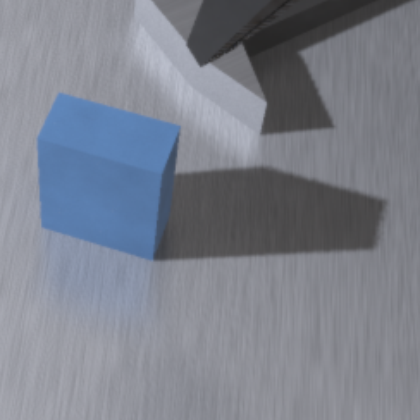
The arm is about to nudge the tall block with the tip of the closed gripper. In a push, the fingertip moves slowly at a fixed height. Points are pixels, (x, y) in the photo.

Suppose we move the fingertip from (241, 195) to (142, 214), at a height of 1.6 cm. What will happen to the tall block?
It slides, and turns clockwise by about 10° (seen from above).
